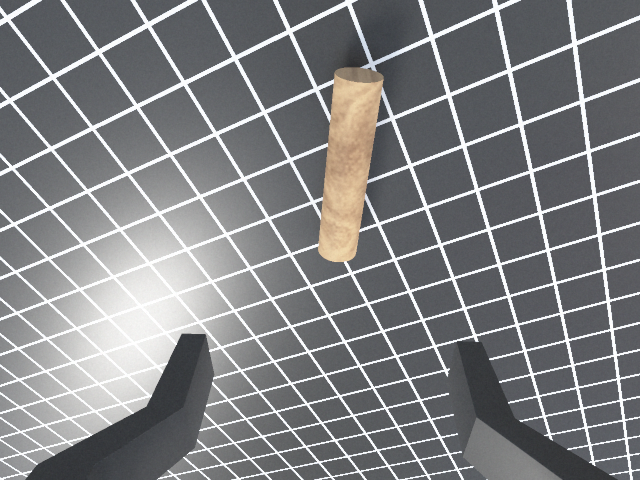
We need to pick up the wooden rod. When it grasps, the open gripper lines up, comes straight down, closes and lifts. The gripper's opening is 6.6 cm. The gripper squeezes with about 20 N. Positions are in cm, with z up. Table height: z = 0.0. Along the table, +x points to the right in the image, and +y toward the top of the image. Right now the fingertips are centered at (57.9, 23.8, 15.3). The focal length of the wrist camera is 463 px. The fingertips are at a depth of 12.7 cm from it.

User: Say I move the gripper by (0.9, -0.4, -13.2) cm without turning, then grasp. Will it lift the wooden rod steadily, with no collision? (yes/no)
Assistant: no
